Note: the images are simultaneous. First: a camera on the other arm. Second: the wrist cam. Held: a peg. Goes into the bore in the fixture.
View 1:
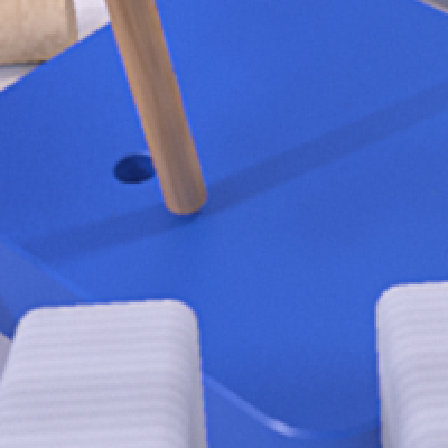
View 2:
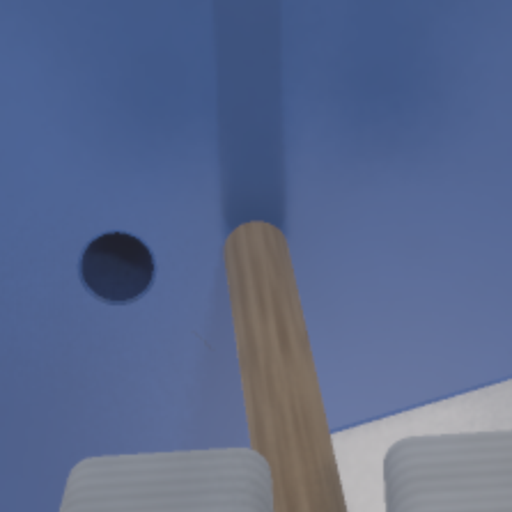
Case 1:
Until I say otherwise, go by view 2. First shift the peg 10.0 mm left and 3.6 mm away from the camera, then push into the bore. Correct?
No. Swing the peg's rear end 6 degrees left and 6 degrees towards the camera, pivoting on its tip. Then make that move, and guide it straight in.
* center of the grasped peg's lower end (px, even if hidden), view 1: (187, 200)
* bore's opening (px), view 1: (135, 167)
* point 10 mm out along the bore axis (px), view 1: (123, 101)
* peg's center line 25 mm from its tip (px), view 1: (141, 42)
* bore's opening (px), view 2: (117, 267)
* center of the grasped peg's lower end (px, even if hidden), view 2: (255, 248)
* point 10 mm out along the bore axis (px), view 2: (105, 311)
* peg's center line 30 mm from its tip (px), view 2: (292, 452)
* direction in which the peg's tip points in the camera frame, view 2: [-0.10, -0.37, 0.92]
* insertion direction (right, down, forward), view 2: [-0.02, -0.26, 0.96]
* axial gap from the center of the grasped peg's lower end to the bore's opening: 1.5 mm
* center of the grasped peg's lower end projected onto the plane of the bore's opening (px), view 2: (255, 242)
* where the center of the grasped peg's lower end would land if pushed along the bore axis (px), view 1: (188, 210)
